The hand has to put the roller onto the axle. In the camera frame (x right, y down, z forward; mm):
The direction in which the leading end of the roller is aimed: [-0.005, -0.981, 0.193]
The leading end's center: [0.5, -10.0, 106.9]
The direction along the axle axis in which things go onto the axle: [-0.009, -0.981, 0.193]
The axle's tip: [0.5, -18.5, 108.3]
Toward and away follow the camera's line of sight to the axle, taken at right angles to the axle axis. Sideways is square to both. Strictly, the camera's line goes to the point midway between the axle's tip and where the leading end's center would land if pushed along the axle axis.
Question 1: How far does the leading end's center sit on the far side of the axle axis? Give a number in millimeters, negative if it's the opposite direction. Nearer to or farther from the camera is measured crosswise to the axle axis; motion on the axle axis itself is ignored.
0.3
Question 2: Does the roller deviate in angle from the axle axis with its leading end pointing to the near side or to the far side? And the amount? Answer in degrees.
0.0 degrees
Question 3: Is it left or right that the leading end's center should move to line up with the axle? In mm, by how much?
0.0 mm
